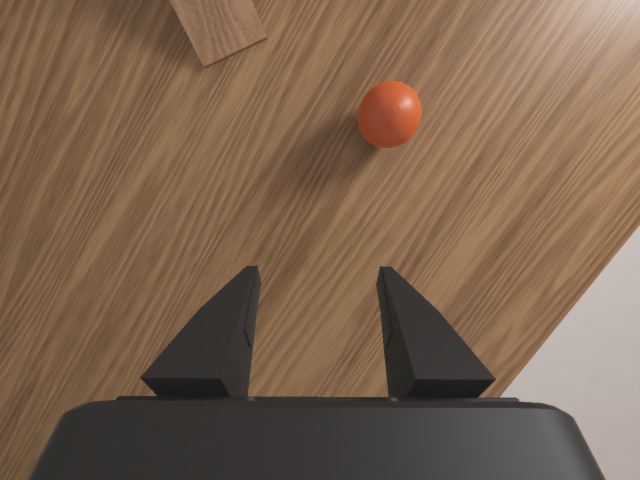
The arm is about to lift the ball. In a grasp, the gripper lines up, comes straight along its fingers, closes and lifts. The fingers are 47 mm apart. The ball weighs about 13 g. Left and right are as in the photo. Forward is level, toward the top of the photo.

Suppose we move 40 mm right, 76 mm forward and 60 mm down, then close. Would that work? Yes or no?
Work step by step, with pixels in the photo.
Open fingertips: [349, 108] and [435, 108]
Their height above the table: 23 mm
Way in: clear.
The fingers overlap it by 14 mm from their tips.
Width at the pads: 33 mm
Once gripped, the pads press on it about 15° from head-on.
Weight: about 13 g
Center of mass: [388, 115]
The pads can hold that.
Answer: Yes

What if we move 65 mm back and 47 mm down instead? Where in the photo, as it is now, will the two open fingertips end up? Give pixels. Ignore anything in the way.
[278, 360] and [359, 361]

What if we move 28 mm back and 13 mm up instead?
[255, 358] and [381, 359]
